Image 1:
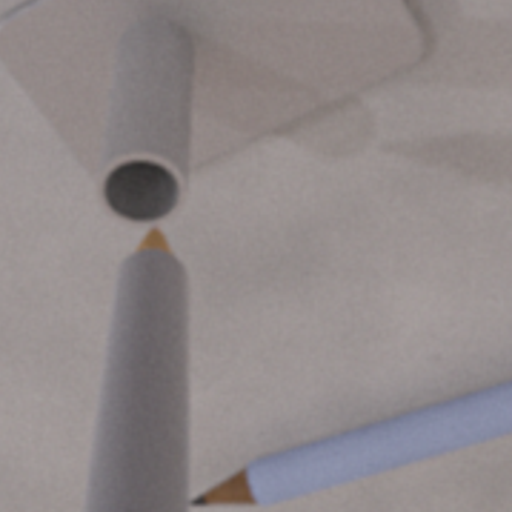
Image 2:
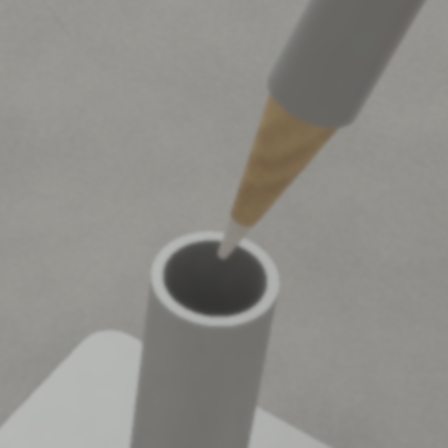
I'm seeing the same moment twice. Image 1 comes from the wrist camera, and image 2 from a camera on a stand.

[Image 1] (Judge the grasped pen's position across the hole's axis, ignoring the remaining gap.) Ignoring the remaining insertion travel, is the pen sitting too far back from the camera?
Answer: Yes.
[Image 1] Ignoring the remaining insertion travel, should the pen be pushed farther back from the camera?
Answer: No.
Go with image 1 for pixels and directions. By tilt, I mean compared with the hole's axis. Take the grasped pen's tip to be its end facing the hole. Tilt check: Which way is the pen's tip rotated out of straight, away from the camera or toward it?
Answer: The tip is rotated 18° away from the camera.
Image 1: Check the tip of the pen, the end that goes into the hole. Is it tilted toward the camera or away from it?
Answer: Away from it
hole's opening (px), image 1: x=141, y=191
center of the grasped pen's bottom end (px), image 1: x=156, y=225
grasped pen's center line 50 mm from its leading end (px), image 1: x=146, y=360
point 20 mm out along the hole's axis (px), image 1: x=133, y=269
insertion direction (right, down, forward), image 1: [0.03, -0.68, 0.73]
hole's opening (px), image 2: x=214, y=278
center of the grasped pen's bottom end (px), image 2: x=222, y=255
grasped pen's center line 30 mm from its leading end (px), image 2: x=332, y=60
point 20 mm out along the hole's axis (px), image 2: x=232, y=162
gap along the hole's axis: 7.4 mm
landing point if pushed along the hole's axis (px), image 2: x=215, y=296
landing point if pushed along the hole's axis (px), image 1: x=158, y=197
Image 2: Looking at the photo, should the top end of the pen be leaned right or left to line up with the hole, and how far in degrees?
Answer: Left, 16°
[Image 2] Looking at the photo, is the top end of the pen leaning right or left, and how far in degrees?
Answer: Right, 16°
